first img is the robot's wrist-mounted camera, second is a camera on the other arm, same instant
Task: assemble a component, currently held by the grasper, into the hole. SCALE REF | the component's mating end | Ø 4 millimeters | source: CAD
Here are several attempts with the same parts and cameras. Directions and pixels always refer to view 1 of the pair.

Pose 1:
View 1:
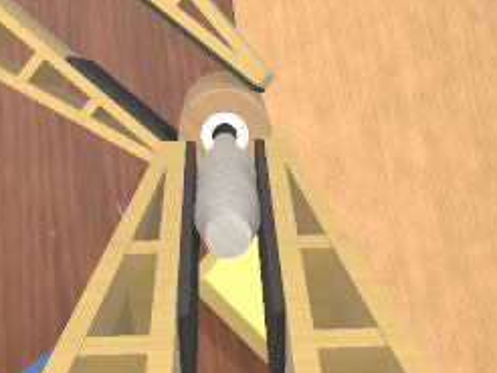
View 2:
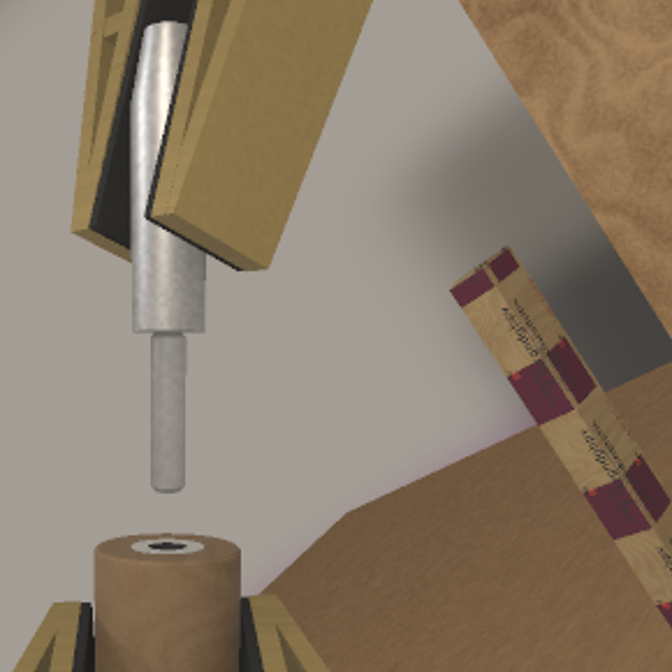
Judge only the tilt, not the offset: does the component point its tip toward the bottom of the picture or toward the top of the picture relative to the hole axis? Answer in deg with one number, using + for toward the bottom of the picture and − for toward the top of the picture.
0.0
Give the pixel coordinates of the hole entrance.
(224, 135)

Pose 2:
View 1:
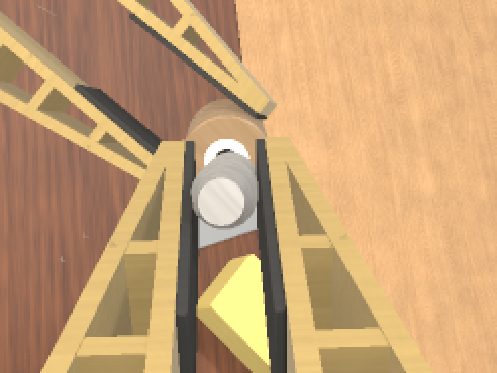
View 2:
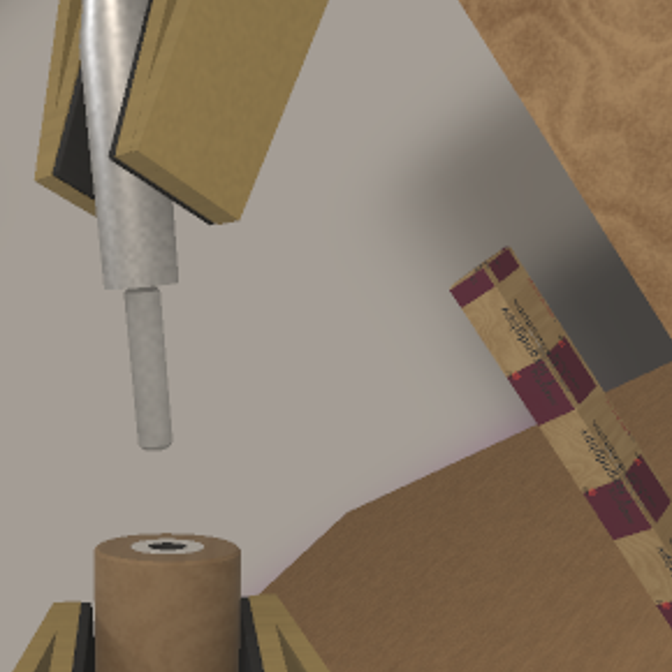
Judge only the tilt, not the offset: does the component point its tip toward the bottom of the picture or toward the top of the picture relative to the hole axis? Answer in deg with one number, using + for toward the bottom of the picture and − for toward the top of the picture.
8.3
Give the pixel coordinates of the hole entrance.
(226, 161)
